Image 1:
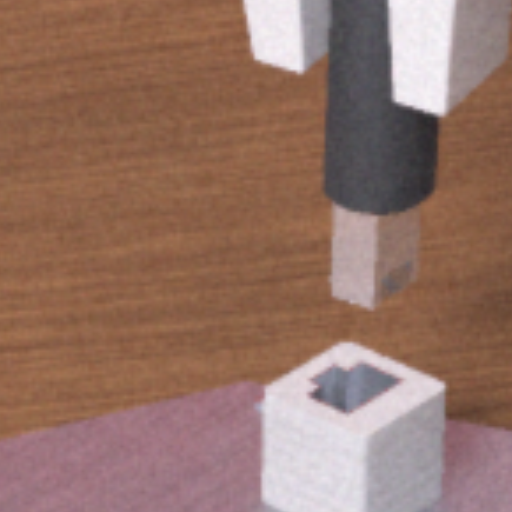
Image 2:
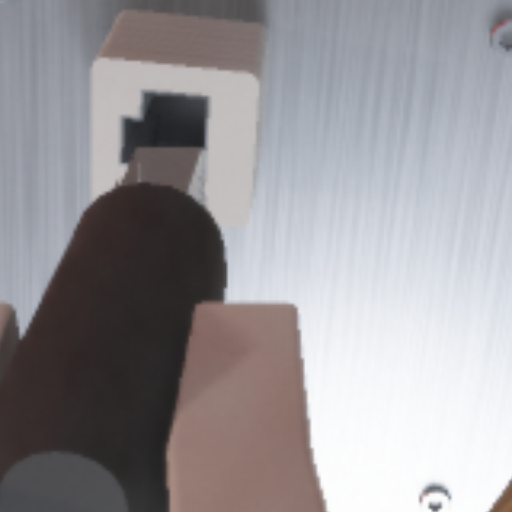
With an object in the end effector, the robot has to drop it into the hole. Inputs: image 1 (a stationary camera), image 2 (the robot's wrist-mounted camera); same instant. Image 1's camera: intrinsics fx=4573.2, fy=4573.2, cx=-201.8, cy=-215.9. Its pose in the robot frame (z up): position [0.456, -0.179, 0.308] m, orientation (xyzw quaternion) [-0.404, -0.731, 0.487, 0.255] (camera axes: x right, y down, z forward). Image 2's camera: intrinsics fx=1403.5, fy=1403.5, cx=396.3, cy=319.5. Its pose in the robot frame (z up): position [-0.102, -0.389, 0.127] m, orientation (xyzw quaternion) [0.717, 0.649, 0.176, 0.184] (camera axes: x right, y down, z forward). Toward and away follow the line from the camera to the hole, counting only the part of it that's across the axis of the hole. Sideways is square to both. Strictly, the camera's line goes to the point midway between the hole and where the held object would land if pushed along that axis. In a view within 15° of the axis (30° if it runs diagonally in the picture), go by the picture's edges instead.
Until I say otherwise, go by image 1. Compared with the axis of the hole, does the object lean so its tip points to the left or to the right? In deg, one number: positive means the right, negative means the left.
-1
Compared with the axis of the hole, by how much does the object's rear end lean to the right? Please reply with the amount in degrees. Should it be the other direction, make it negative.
1
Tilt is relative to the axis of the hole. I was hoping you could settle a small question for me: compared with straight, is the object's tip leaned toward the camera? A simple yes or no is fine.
Yes
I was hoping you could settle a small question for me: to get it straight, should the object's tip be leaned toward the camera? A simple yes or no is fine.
No
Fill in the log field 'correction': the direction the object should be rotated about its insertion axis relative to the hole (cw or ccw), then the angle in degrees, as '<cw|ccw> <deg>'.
cw 7
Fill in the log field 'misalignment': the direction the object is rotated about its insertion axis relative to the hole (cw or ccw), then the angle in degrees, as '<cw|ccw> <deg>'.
ccw 7
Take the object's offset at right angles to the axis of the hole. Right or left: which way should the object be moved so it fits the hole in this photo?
left
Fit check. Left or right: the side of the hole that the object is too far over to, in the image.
Right
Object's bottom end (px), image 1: [374, 288]
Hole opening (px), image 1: [354, 388]
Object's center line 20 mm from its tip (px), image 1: [380, 157]
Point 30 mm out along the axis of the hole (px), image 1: [361, 197]
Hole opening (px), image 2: [173, 145]
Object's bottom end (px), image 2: [174, 199]
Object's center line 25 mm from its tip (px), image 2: [135, 311]
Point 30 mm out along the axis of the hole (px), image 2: [133, 267]
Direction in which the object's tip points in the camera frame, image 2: [-0.01, -0.46, 0.89]
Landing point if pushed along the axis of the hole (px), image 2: [192, 139]
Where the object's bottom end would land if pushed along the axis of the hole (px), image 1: [371, 390]
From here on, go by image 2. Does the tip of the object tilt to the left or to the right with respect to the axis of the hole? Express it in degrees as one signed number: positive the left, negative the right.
-1
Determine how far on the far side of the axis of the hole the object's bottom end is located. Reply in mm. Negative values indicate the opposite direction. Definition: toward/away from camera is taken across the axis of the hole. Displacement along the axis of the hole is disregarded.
-1
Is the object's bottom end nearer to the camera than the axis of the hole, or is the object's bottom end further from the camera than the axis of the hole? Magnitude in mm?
1 mm nearer
